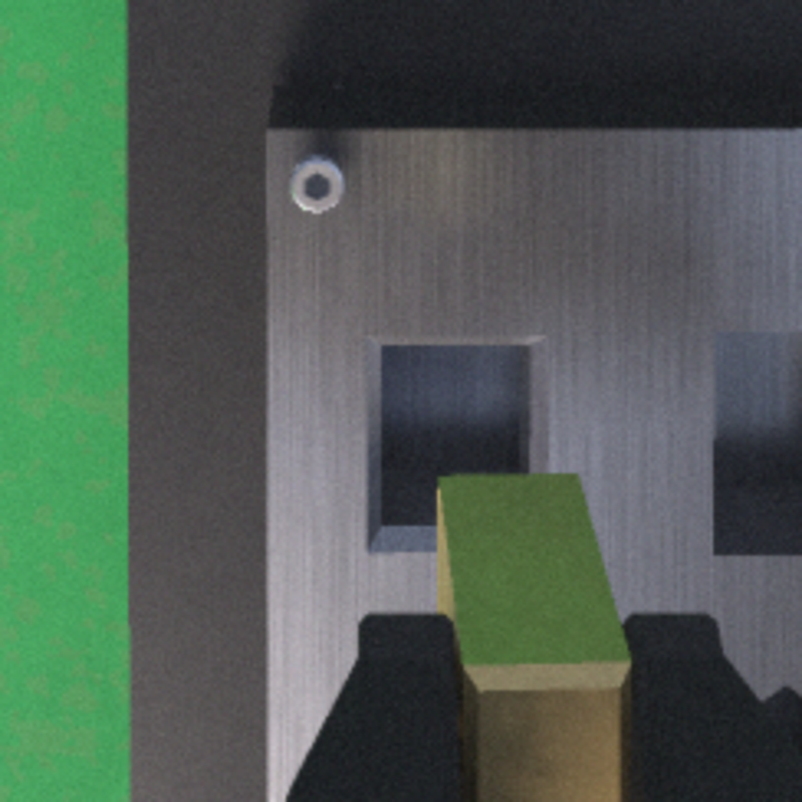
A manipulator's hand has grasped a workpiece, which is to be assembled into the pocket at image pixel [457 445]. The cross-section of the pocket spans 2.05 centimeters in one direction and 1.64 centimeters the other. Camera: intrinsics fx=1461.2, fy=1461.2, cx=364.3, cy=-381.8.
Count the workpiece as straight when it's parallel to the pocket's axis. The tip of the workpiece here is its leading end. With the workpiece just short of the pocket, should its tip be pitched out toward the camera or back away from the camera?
Back away from the camera

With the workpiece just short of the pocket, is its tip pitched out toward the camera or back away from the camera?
Out toward the camera

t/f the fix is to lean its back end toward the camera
true

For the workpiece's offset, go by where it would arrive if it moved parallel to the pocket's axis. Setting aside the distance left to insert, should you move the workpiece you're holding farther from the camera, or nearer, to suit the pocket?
Farther

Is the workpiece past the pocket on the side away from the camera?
No

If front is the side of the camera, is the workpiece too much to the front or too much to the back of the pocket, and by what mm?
Too much to the front, 15.8 mm.

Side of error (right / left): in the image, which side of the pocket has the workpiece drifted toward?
Right

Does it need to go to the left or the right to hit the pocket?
left
